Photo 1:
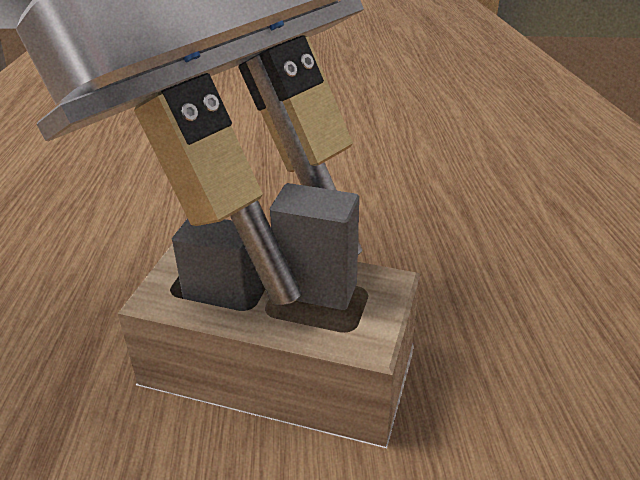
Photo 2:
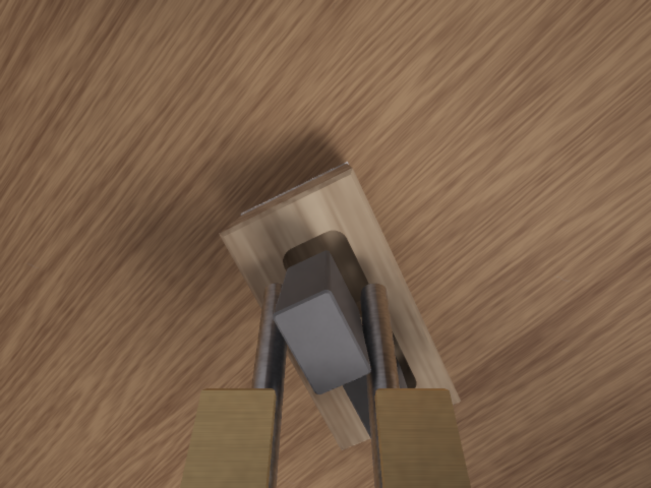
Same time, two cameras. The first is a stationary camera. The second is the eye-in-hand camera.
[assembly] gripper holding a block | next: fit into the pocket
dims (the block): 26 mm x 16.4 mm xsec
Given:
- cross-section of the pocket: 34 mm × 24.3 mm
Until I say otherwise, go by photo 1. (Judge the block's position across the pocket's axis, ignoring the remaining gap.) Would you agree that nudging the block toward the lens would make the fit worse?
No
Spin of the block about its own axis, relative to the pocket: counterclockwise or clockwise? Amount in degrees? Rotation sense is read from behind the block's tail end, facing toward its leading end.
0.0 degrees
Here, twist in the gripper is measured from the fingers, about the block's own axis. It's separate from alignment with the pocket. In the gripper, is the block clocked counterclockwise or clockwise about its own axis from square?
Counterclockwise
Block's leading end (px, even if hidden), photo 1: (317, 289)
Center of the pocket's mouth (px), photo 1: (317, 301)
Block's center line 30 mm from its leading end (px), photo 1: (315, 222)
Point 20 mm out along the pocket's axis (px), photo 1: (316, 258)
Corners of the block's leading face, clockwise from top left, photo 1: (291, 270), (355, 282), (344, 310), (277, 296)
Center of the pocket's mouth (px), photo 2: (330, 282)
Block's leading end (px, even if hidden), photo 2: (323, 290)
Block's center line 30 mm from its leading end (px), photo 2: (322, 329)
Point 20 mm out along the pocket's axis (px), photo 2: (330, 303)
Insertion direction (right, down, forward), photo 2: [0.00, -0.24, 0.97]
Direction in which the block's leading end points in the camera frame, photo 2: [0.00, -0.24, 0.97]
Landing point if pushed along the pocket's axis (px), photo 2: (323, 288)
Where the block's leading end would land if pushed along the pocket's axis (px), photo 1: (317, 295)
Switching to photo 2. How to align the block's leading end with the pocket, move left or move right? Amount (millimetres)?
Right, 2.4 mm
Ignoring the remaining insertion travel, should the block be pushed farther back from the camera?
No.
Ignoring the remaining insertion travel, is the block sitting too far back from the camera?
Yes.
